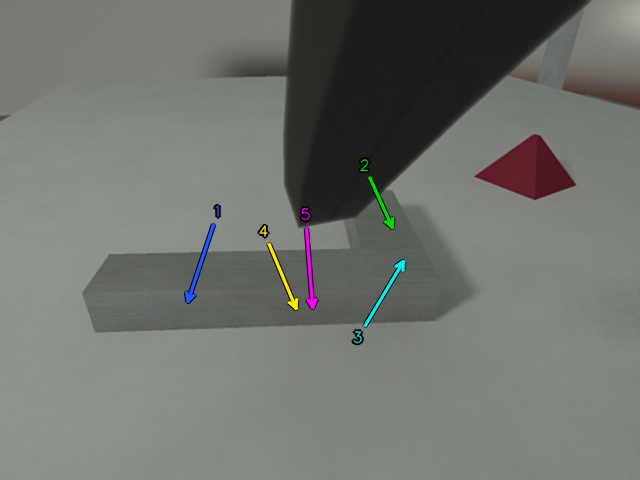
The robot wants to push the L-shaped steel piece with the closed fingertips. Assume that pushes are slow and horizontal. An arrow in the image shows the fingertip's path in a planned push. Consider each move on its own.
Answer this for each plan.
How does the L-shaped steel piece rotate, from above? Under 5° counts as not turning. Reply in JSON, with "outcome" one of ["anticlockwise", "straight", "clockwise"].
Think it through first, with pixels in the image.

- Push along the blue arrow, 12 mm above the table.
Center of mass: [309, 266]
Path: [213, 225] to [187, 301]
Looking along the push, its line passes 53 mm right of the center of mass.
Pushing on the right turns it counterclockwise.
Answer: {"outcome": "anticlockwise"}

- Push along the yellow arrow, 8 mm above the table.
Center of mass: [309, 266]
Path: [269, 244] to [296, 308]
Looking along the push, its line passes 14 mm right of the center of mass.
Pushing on the right turns it counterclockwise.
Answer: {"outcome": "anticlockwise"}

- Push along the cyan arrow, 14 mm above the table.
Center of mass: [309, 266]
Path: [365, 325] to [403, 261]
Looking along the push, its line passes 41 mm right of the center of mass.
Pushing on the right turns it counterclockwise.
Answer: {"outcome": "anticlockwise"}
